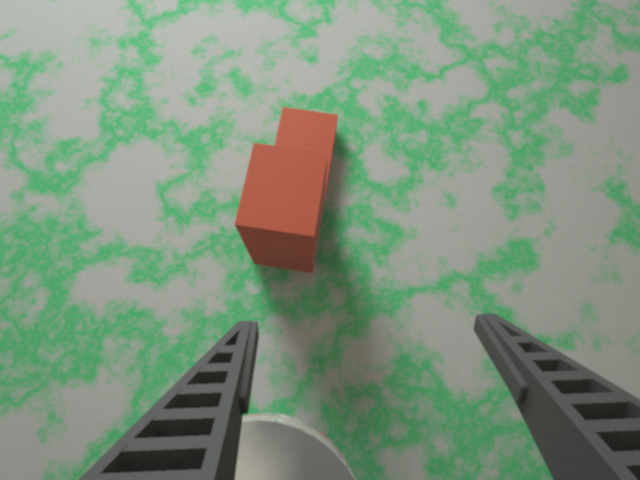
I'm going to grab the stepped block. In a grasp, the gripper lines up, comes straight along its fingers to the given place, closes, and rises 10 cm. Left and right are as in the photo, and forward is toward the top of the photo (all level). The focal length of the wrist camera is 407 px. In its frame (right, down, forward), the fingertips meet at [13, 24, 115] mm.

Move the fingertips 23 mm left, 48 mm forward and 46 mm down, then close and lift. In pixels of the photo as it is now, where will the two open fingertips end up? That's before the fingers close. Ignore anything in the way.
[222, 224] and [366, 221]

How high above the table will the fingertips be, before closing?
37 mm

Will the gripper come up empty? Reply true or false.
false
